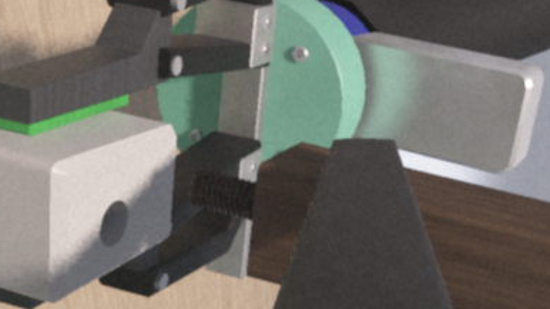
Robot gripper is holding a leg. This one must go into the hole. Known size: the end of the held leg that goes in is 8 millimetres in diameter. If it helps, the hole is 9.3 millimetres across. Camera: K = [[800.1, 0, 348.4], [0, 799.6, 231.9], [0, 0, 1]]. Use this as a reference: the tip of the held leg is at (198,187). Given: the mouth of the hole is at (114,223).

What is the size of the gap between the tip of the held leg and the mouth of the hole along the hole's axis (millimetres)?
9.4
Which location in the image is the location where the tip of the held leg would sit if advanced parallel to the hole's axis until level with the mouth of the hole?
(157,176)
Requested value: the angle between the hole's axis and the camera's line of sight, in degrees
60
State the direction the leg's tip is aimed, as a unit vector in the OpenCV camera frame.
[-0.94, -0.24, 0.25]
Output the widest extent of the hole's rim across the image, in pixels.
48
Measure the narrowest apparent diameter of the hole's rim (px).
25
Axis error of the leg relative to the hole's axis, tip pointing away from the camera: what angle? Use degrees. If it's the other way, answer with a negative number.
0
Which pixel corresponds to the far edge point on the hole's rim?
(126,226)
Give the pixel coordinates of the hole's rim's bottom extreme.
(108,247)
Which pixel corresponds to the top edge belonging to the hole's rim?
(120,200)
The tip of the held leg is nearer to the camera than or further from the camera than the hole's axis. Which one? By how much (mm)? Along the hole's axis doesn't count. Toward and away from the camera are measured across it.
11.5 mm further
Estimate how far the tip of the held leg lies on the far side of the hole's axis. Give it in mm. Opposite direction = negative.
11.5
